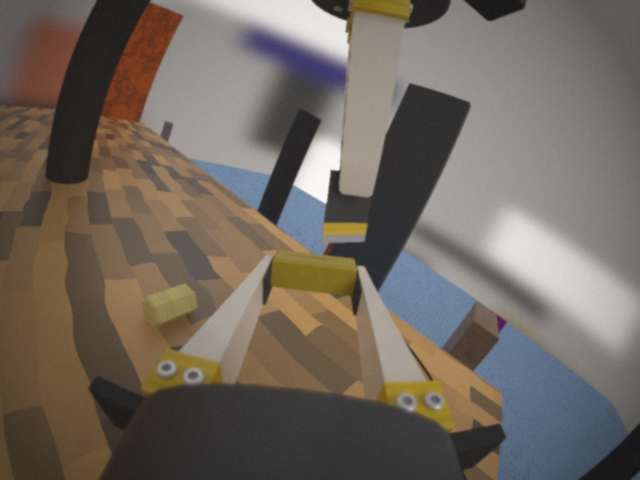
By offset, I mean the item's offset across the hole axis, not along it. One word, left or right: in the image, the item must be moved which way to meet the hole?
left

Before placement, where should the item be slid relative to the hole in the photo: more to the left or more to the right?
It should be slid more to the left.

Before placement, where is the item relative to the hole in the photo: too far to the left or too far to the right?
It's too far to the right.
